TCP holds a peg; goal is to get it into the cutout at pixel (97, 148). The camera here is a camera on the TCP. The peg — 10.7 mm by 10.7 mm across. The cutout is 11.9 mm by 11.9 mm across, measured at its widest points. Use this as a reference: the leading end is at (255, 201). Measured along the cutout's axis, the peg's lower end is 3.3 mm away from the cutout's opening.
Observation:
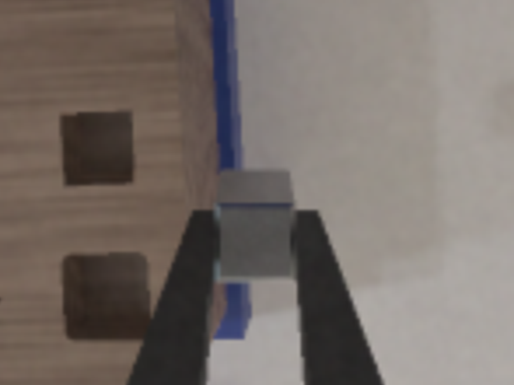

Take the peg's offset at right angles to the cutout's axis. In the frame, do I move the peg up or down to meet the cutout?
up

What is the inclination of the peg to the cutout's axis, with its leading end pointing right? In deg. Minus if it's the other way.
-6

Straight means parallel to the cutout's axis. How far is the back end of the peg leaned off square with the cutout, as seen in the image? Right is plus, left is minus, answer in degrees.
6°
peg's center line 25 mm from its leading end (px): (255, 238)
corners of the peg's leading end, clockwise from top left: (225, 172), (284, 172), (284, 231), (225, 231)
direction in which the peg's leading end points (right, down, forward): [0.00, -0.03, 1.00]
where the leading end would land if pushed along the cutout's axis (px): (257, 197)
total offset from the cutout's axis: 27.5 mm
